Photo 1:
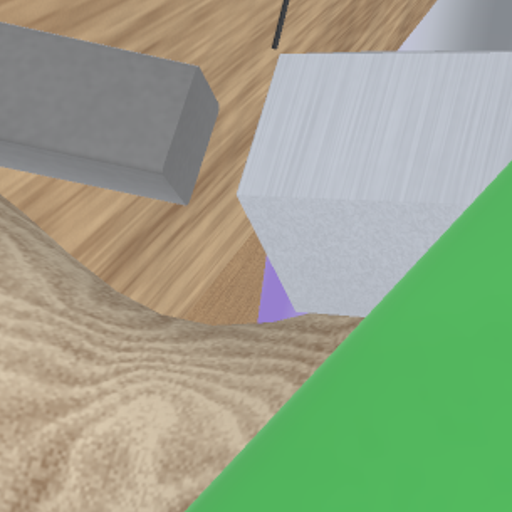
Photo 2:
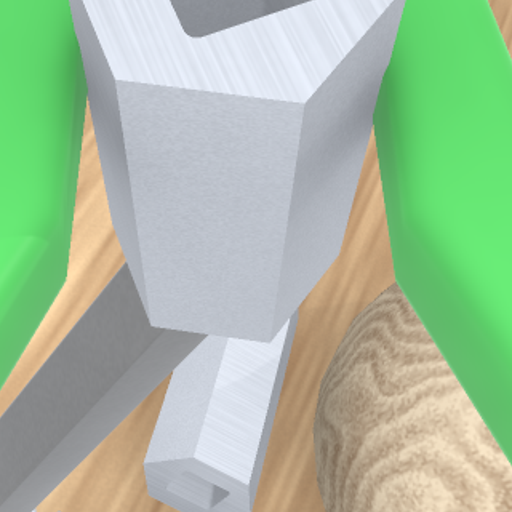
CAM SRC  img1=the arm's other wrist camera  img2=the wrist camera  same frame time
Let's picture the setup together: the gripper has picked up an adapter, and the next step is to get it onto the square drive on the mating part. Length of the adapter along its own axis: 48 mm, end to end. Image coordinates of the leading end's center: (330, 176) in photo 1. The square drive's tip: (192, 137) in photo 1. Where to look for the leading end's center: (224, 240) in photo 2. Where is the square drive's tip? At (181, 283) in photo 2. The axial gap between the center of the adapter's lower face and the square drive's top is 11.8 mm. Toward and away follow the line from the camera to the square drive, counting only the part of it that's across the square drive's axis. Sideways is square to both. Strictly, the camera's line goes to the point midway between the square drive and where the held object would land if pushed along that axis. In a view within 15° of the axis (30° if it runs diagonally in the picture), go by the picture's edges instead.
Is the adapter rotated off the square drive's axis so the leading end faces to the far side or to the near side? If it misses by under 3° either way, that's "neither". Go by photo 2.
Far side
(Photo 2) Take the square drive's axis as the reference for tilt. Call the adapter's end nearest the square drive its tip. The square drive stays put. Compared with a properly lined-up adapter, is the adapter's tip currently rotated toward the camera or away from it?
The tip is rotated 24° away from the camera.
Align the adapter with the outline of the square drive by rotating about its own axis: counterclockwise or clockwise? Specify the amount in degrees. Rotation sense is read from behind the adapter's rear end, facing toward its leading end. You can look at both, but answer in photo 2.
Counterclockwise, 1°
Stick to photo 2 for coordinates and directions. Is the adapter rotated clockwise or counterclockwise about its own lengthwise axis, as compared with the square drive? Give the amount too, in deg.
Clockwise, 1°
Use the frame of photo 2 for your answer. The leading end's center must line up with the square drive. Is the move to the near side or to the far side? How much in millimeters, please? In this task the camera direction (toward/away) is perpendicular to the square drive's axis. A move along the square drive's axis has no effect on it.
Far side, 1.5 mm
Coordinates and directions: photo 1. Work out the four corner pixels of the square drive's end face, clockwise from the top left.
(197, 63), (220, 106), (187, 207), (161, 172)
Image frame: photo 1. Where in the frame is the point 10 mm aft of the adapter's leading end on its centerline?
(436, 179)
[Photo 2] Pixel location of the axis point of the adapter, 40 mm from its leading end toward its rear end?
(230, 25)
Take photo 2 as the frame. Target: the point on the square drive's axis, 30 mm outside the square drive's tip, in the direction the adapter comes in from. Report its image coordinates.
(318, 131)
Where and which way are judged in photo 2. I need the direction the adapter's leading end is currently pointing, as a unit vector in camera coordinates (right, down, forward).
[0.00, 0.50, 0.87]
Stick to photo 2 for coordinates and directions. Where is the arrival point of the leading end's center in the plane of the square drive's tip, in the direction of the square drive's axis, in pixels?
(176, 293)
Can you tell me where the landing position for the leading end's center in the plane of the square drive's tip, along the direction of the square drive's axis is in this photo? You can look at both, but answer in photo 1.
(185, 144)
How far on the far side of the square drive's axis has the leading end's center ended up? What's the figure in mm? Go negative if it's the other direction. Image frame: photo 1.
-1.4
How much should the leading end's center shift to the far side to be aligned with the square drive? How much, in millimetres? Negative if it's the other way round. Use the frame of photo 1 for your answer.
1.4
